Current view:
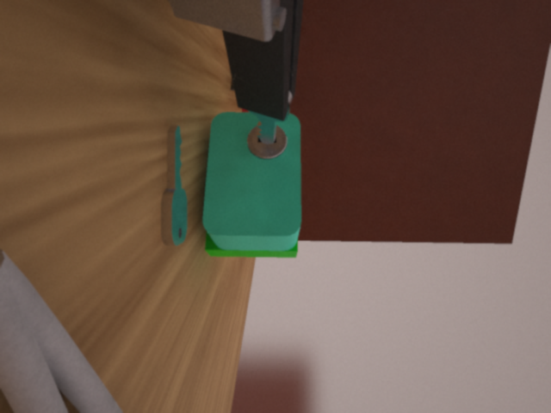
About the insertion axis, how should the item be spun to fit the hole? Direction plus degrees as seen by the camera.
CCW 18.5°

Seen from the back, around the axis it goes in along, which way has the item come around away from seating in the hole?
Clockwise

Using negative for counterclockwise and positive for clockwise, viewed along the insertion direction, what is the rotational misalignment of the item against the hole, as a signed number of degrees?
+18.5°

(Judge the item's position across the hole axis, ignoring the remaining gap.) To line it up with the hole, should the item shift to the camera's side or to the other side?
the other side

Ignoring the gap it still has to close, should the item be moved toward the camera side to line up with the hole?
No

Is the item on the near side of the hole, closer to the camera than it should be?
Yes

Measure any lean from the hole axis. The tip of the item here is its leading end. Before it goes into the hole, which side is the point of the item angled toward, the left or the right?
It's angled toward the left.

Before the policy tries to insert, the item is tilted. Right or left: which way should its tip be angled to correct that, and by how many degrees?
Right, 2.2 degrees

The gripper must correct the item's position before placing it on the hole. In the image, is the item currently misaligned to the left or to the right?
To the left

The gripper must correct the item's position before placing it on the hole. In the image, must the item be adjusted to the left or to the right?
To the right

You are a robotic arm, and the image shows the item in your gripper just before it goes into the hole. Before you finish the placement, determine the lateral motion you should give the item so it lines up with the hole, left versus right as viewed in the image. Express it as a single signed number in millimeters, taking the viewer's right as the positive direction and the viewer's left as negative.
+0.7 mm
